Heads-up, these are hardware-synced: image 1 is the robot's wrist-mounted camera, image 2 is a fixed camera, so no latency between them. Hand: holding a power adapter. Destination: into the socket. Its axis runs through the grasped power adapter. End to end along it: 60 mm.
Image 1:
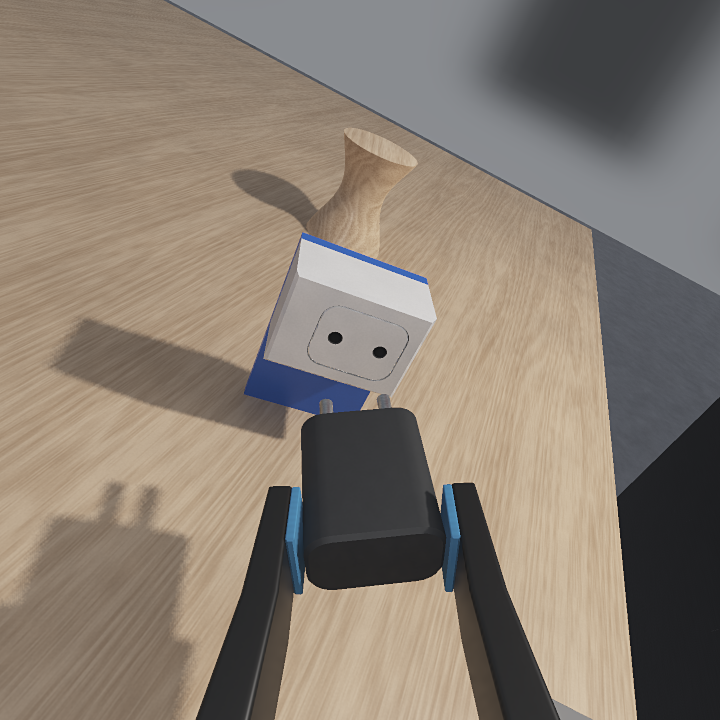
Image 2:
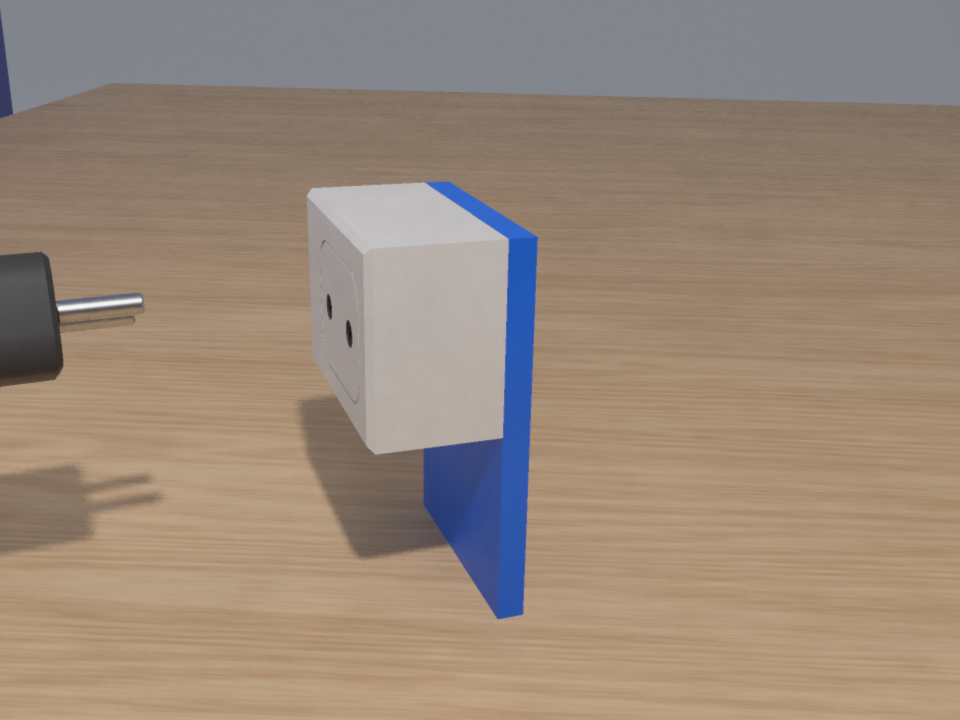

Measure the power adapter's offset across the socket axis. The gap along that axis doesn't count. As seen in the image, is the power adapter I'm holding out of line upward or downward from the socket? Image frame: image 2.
upward
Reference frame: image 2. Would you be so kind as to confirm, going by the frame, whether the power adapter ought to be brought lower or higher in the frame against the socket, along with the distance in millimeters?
Lower, 5.8 mm
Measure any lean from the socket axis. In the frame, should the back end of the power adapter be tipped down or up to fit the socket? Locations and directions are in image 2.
up
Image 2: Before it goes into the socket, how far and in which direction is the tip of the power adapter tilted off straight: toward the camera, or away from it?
4° away from the camera
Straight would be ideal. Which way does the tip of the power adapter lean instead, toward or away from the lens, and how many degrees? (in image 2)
Away from the lens, 4°
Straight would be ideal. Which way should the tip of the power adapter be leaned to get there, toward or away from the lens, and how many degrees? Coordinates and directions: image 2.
Toward the lens, 4°
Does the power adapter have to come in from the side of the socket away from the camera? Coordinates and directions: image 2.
Yes
